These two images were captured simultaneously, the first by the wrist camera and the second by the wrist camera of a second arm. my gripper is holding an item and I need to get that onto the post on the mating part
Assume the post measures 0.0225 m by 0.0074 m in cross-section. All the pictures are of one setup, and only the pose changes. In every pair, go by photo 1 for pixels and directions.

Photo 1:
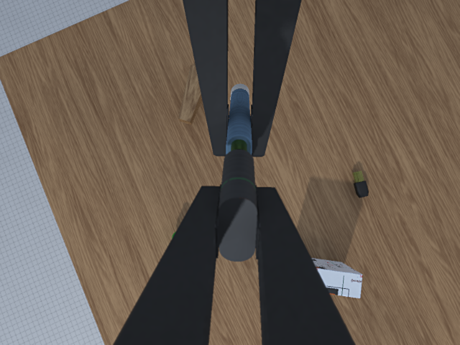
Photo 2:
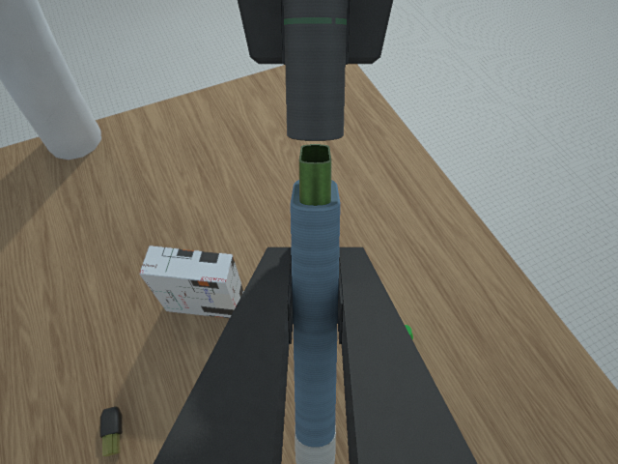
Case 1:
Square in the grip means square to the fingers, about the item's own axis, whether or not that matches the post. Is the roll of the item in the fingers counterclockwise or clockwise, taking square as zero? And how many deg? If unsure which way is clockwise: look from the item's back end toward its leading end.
0 degrees
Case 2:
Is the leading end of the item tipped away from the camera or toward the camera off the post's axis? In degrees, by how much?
0 degrees
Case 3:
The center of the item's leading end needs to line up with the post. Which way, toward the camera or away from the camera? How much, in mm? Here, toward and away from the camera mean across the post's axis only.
0.0 mm
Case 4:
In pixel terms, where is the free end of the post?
[238, 172]

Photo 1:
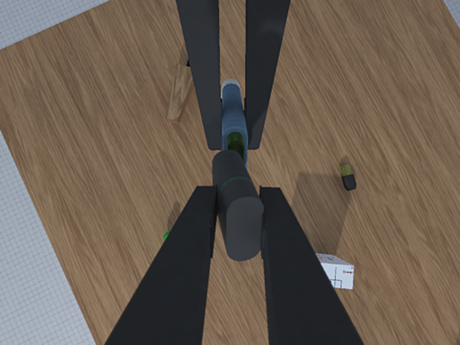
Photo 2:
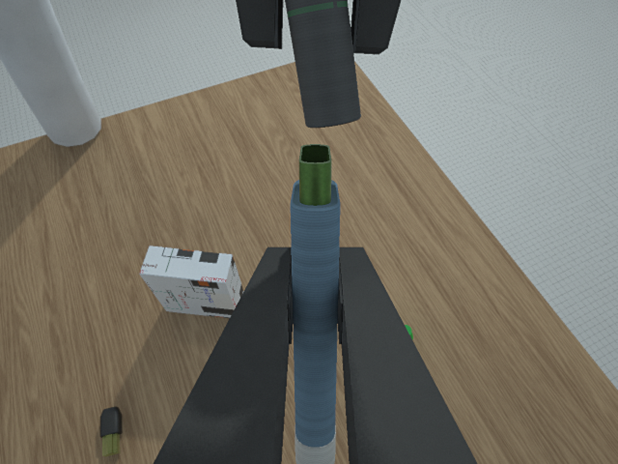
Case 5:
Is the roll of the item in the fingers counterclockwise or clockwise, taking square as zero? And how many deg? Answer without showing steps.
0 degrees
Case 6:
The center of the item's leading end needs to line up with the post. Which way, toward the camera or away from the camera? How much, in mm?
2.4 mm toward
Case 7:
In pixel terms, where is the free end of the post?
[235, 163]

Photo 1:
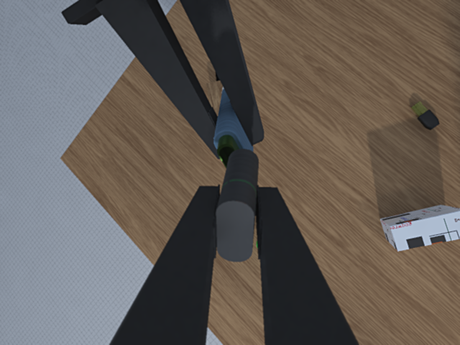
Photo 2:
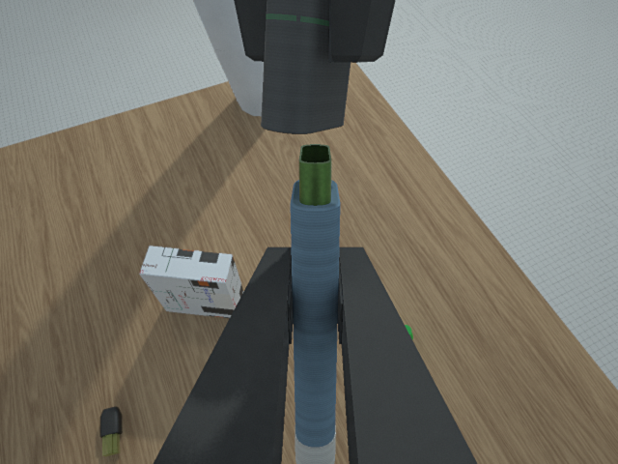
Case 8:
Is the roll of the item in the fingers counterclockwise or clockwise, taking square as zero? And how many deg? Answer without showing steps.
0 degrees
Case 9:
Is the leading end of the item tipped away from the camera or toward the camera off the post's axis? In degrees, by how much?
3 degrees toward
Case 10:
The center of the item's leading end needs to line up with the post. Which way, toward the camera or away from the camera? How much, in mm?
2.2 mm toward
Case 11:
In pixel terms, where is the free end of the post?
[234, 165]
